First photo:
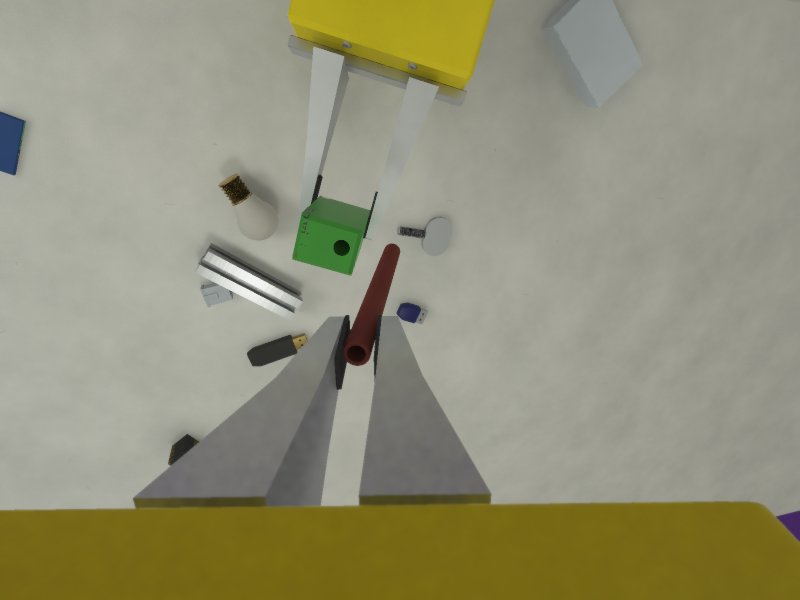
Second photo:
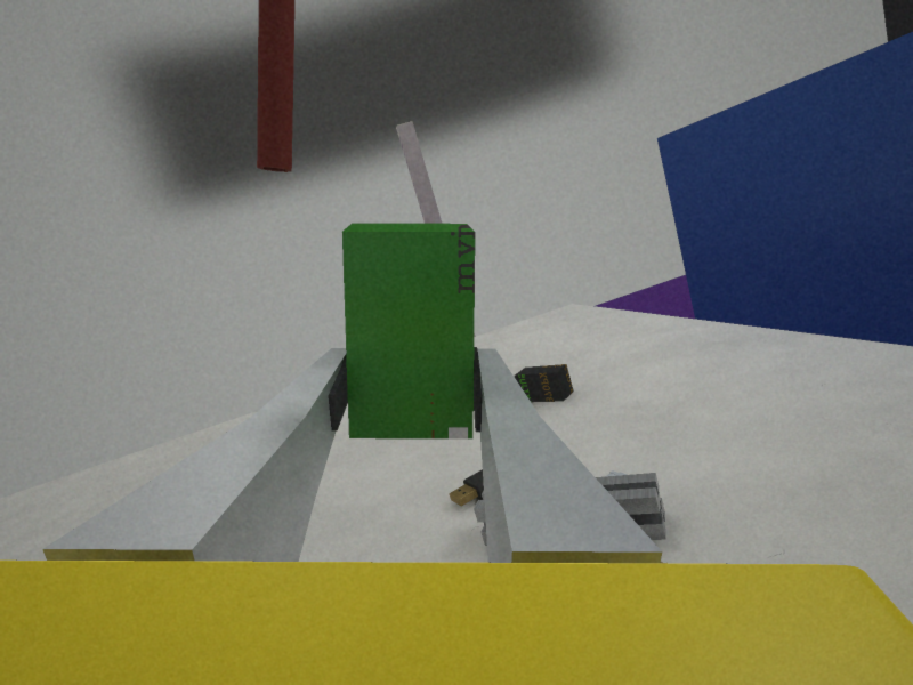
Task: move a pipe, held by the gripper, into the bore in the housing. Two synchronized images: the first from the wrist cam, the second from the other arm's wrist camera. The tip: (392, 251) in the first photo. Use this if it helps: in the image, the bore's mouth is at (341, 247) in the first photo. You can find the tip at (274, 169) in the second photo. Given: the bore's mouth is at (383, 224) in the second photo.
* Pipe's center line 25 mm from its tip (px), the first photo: (386, 268)
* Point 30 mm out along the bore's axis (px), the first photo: (332, 266)
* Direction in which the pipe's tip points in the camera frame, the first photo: [0.09, -0.37, 0.93]
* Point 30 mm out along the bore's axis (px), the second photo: (380, 98)
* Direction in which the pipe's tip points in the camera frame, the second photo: [-0.07, 0.99, 0.15]
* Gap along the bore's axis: 12 mm
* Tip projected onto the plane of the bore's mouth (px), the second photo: (277, 222)
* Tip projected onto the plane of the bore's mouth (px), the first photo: (392, 244)
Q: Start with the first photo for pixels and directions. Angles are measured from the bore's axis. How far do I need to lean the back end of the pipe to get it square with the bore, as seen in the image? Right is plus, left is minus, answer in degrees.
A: 4°
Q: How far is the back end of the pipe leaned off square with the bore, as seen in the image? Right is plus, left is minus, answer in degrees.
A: -4°
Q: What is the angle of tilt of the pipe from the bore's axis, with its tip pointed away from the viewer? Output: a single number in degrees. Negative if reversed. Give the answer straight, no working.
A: -1
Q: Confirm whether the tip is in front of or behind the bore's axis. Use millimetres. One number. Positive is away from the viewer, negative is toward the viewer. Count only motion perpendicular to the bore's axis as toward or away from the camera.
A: -10
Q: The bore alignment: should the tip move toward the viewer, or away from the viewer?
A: Away
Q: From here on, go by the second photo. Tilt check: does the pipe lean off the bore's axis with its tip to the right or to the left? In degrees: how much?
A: 4 degrees left
